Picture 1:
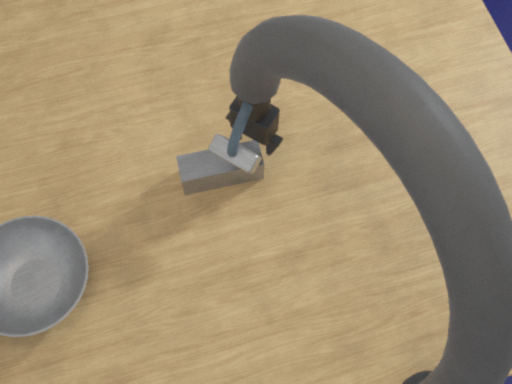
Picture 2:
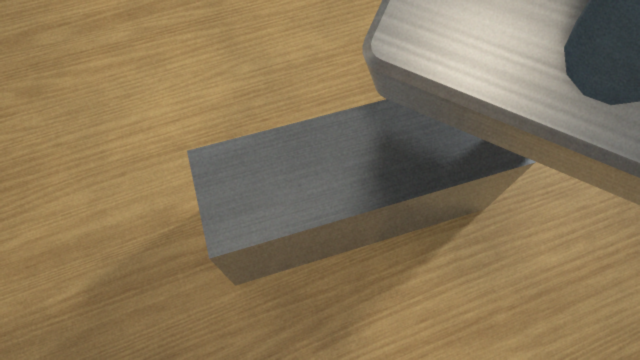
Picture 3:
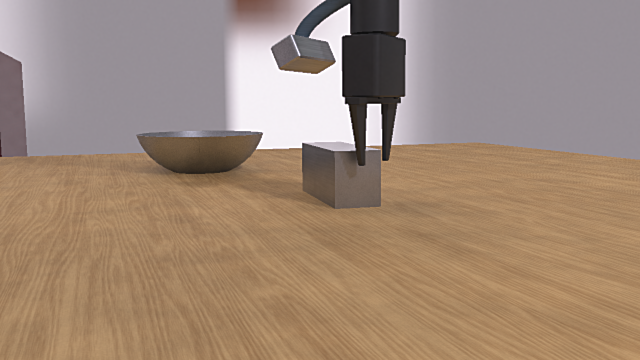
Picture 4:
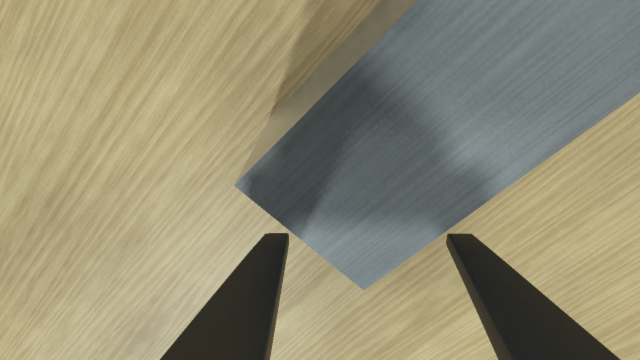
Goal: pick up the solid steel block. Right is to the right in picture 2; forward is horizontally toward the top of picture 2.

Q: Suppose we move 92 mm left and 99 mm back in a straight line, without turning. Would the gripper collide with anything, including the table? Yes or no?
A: Yes
